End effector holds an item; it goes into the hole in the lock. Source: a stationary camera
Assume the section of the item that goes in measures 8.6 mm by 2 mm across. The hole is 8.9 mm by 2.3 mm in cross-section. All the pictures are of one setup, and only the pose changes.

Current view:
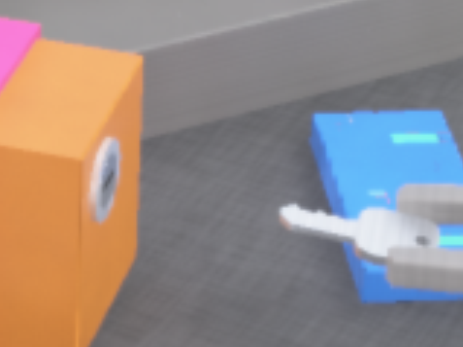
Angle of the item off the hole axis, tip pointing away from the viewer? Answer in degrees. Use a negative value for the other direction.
-9
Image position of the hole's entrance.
(108, 180)
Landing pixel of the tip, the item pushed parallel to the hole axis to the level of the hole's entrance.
(105, 183)
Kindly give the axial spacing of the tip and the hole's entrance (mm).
45.5

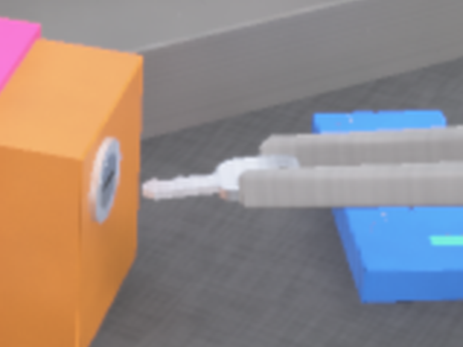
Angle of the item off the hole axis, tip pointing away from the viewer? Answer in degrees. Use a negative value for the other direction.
-10
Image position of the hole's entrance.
(108, 180)
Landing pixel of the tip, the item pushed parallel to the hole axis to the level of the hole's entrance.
(105, 183)
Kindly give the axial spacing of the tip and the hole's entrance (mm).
9.9
